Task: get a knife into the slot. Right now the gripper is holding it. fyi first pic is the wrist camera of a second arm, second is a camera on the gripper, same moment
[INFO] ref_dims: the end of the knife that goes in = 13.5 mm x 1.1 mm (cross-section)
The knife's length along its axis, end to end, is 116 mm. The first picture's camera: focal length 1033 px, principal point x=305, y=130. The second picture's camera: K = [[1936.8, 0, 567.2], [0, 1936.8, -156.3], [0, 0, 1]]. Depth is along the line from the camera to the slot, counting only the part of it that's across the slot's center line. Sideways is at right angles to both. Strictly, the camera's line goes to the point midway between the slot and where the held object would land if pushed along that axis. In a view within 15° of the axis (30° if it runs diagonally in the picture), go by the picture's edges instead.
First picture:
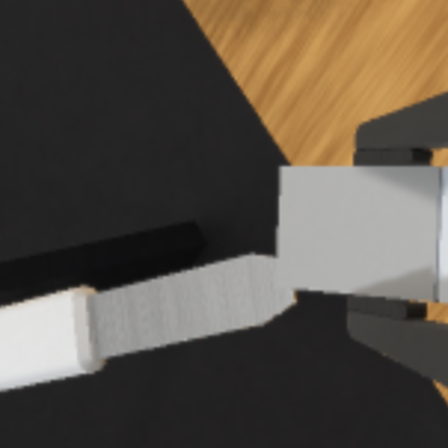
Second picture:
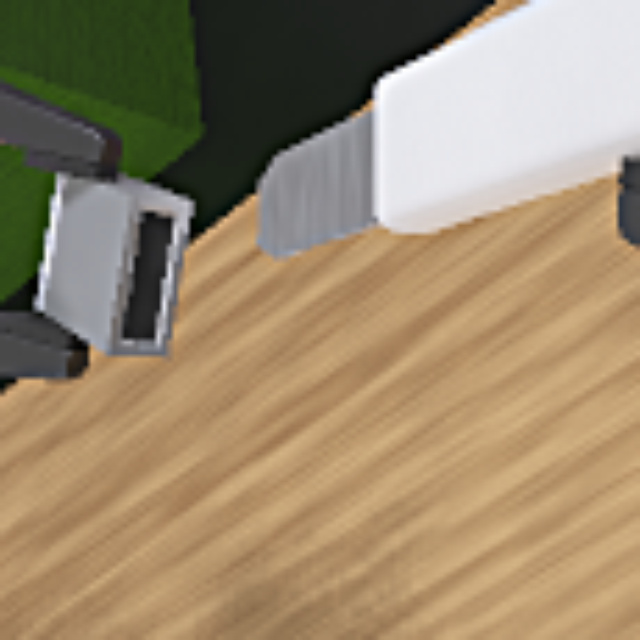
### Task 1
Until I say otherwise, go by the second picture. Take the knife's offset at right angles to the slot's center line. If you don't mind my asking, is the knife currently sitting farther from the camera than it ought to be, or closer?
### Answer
farther
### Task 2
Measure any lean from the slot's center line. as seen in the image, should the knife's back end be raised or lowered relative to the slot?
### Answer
it should be lowered.
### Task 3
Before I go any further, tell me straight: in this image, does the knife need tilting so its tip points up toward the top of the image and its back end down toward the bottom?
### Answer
Yes
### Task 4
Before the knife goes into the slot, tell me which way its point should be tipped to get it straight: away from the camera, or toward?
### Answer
Toward
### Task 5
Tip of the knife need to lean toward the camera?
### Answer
Yes
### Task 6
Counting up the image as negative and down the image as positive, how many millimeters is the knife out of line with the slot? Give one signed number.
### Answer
-13.2 mm
